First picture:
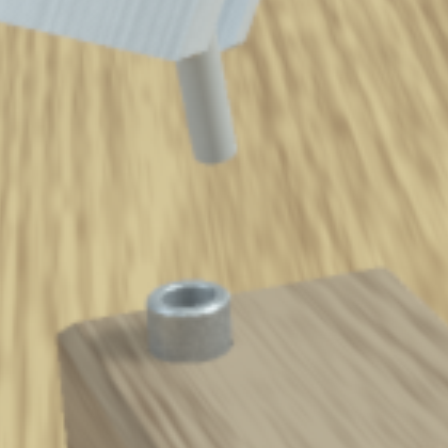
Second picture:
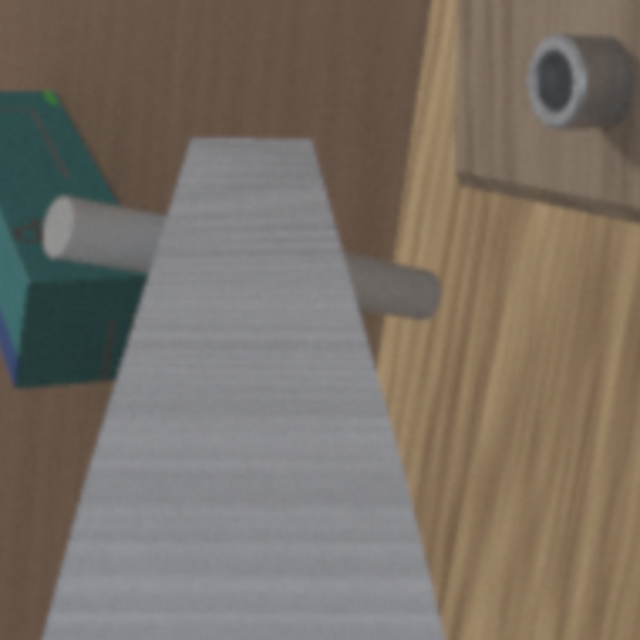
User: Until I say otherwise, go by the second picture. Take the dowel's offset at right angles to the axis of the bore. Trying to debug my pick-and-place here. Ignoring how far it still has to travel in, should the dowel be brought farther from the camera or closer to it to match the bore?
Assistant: Closer
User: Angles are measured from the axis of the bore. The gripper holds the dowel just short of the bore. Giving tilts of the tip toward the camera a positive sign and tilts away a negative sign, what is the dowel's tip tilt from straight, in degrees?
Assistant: -12°
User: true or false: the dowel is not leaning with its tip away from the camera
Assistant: false
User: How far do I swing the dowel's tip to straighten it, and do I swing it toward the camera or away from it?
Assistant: 12°, toward the camera
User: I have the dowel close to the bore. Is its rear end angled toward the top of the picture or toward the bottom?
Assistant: Top
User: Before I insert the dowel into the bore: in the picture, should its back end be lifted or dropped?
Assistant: Dropped
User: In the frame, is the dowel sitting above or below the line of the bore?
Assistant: Below
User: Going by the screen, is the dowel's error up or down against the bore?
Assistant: The error is down on the screen.
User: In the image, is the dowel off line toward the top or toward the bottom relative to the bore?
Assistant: Toward the bottom
